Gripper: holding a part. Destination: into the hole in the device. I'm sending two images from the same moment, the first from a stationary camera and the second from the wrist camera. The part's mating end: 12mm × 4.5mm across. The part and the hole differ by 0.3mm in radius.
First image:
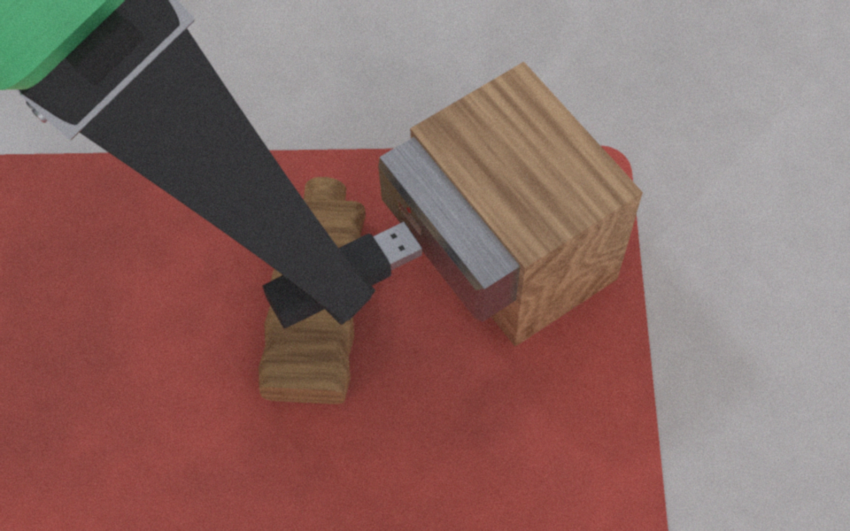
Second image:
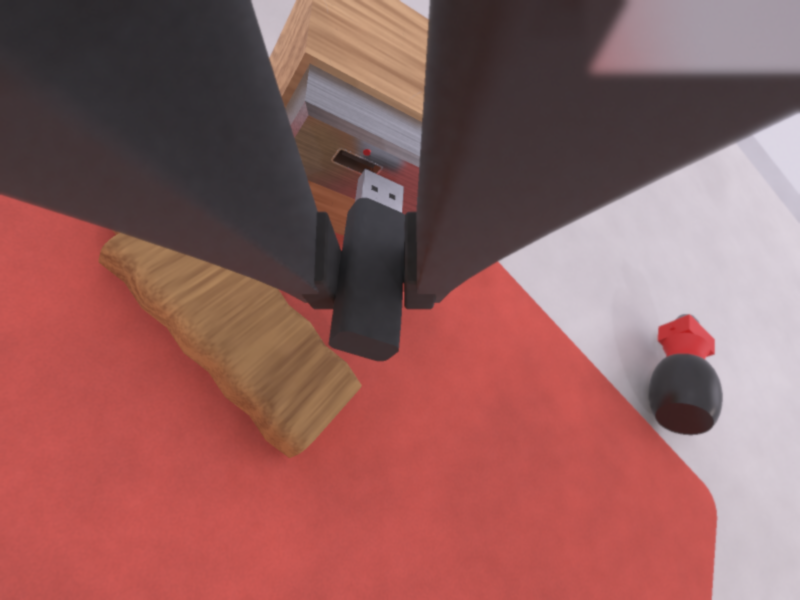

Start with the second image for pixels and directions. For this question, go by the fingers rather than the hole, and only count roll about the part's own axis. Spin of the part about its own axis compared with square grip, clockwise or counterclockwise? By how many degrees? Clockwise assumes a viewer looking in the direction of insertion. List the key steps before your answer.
Across its leading end, its midline runs from (361, 173) to (400, 191)
Square in the fingers, that would run from (359, 181) to (403, 183)
So it's rolled about 30° clockwise
=> clockwise, 30 degrees
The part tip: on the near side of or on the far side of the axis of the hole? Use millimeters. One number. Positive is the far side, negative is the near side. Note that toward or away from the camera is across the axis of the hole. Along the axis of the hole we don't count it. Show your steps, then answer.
The second image: leading end at (381, 182), hole at (357, 164)
The first image: leading end at (413, 238), hole at (409, 217)
Let g be the gap along the axis, d the offset away from the second image's camera, and s the offset to the right in the second image
s ≈ 6.7 mm
In the second image it looks 4.4 mm out along the axis: 0.72 g + 0.69 d - 0.02 s = 4.4
In the first image it looks 6.3 mm across the axis (down is positive): 0.81 d + 0.59 s = 6.3
Solving: g = 3.5 mm, d = 2.9 mm
=> 2.9
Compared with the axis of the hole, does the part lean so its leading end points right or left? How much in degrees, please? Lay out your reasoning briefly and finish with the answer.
Leading end at (381, 182)
50 mm back along its center line: (364, 344)
If it were straight, that would be at (376, 351)
The difference has a component of 13.2 px left
At about 4.48 px/mm, that's 13.2 / 4.48 = 2.9 mm
Its rear end leans asin(2.9 / 50) = 3° that way, so its leading end points right
=> right, 3 degrees
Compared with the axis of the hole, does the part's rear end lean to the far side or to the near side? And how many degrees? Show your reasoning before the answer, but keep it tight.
If it were straight, the part would be seen about 48° from end-on
It's seen about 44° from end-on
Its rear end leans 48 - 44 = 4° to the near side, so its leading end points to the far side
=> near side, 4 degrees
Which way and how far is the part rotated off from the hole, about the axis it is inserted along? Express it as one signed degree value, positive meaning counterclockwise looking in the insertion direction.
+3°
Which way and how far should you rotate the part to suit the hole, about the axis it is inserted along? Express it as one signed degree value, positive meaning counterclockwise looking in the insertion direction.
-3°
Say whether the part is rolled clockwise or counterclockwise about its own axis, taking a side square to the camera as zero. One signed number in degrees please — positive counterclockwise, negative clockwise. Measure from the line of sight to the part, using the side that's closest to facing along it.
-24
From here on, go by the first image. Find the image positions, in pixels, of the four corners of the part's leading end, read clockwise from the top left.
(404, 221), (422, 248), (422, 255), (404, 228)
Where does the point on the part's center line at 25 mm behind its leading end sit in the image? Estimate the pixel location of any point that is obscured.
(345, 271)
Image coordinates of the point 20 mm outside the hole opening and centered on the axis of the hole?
(358, 248)
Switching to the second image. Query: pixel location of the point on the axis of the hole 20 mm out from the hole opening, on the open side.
(353, 223)
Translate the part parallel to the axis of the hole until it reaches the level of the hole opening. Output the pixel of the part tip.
(381, 172)
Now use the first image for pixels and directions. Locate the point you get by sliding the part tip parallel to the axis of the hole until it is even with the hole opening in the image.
(422, 232)
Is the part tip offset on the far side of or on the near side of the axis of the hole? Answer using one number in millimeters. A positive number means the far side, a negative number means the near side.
-3.7
